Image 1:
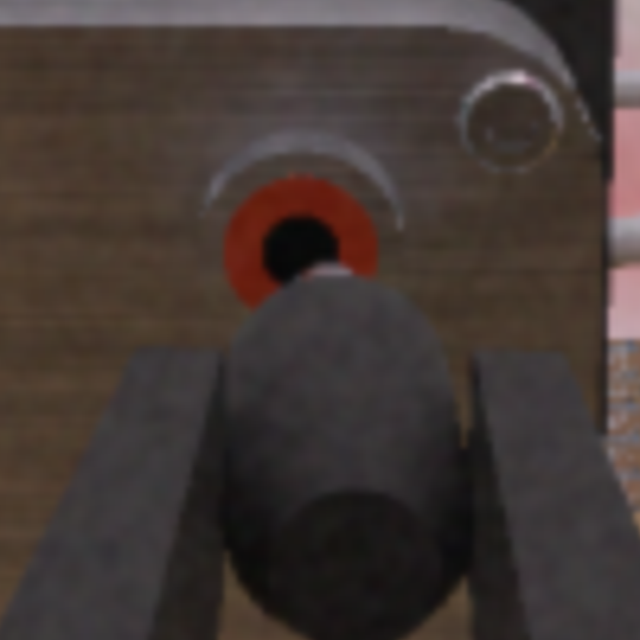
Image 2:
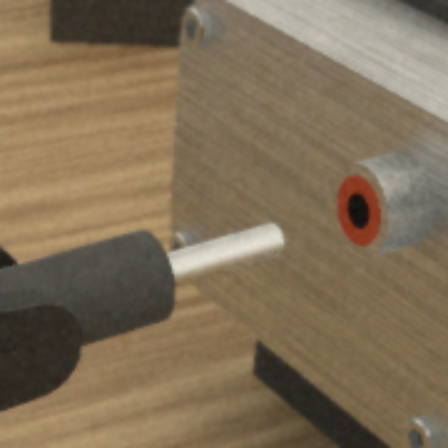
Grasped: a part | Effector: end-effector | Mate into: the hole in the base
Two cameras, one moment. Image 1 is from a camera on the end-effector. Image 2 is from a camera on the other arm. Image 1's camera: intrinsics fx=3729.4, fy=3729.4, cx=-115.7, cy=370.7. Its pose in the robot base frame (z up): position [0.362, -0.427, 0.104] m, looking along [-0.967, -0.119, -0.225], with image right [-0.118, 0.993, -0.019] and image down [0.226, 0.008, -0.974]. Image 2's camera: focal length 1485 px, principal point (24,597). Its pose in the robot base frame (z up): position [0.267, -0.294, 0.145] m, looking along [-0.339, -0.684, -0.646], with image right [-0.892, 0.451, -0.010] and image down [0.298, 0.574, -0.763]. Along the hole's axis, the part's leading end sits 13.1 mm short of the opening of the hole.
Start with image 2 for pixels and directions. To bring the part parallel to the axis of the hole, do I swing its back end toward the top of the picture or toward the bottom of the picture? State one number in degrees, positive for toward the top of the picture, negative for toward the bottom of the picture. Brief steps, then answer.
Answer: Tip at (277,238)
20 mm back along its center line: (135,280)
If it were straight, that would be at (133,275)
The difference has a component of 5.2 px toward the bottom of the picture
At about 8.79 px/mm, that's 5.2 / 8.79 = 0.6 mm
Its back end leans asin(0.6 / 20) = 2° that way, so its tip points toward the top of the picture
Answer: 2
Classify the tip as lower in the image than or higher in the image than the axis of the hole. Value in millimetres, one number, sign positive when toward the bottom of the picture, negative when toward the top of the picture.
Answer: 0.8
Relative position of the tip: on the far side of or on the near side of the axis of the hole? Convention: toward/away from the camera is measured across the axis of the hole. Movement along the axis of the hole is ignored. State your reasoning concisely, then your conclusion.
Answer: Tip at (277,238), hole at (358,211)
Gap along the axis ≈ 13.1 mm
Pushed straight in, it lands at (366,215)
Its miss has a component of 6.8 px to the near side
Scale that way ≈ 4.91 px/mm
Offset = 6.8 / 4.91 = 1.4 mm
Answer: near side
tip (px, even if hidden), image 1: (328,299)
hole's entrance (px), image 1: (300,252)
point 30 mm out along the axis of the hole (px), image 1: (294,372)
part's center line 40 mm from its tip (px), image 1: (348,509)
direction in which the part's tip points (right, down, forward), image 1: [0.09, -0.24, 0.97]
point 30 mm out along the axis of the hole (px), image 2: (149,264)
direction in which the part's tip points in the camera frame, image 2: [0.88, -0.33, 0.34]
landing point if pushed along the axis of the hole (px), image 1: (328,251)
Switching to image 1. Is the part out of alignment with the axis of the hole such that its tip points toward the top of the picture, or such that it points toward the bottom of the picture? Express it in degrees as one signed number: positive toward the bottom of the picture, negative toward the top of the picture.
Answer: -1
